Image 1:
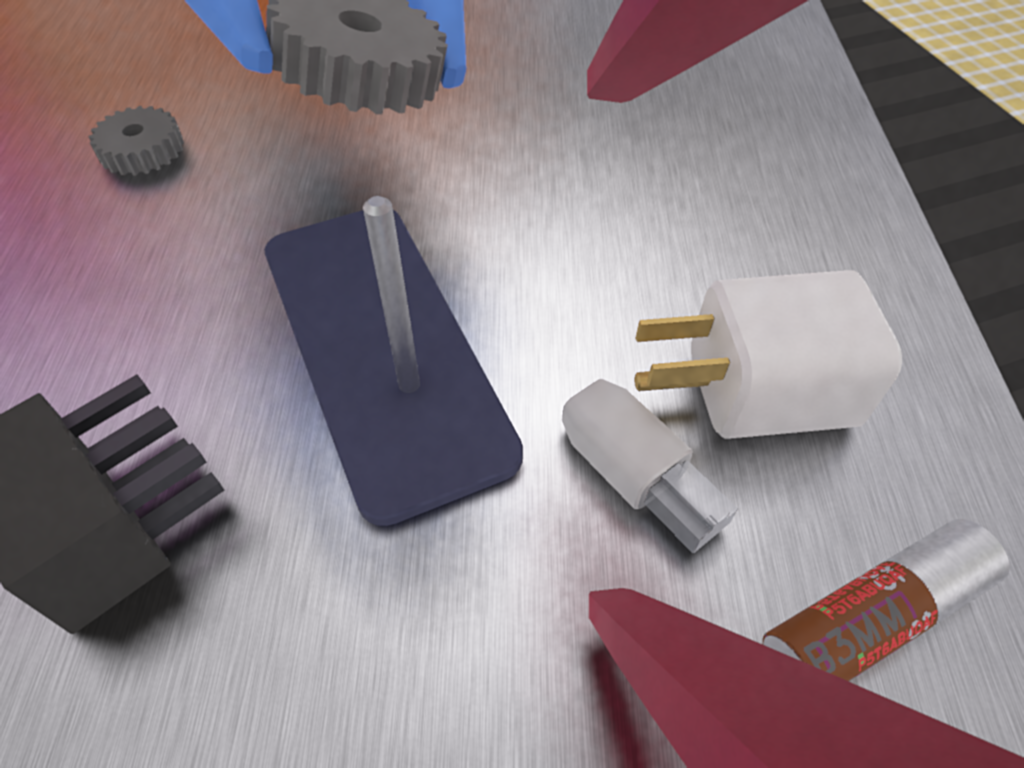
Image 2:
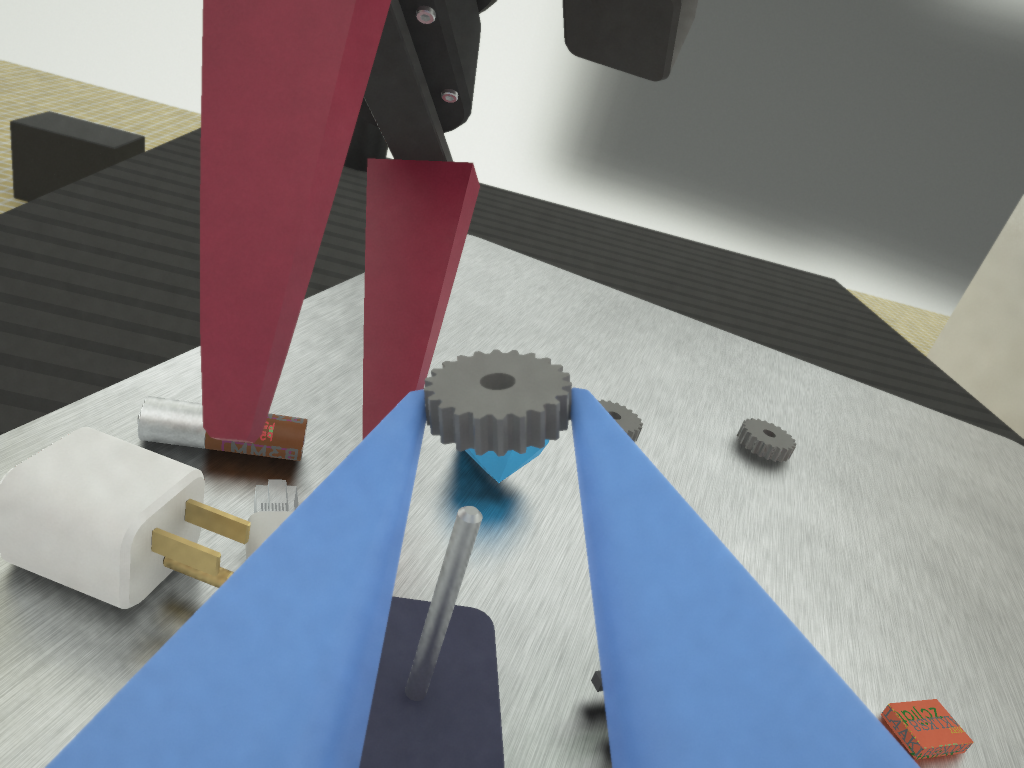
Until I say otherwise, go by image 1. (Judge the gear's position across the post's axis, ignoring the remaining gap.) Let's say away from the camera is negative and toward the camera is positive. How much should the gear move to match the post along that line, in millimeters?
+2.5 mm
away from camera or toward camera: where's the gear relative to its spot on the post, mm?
away from camera, 2.5 mm
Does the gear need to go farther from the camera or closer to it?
Closer to the camera, by 2.5 mm.
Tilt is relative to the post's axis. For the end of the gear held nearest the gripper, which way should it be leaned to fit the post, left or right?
left
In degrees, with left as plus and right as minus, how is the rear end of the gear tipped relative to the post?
-16.0°
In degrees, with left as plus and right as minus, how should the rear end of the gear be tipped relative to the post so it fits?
+16.0°
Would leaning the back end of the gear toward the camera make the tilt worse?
No
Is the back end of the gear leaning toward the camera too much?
No
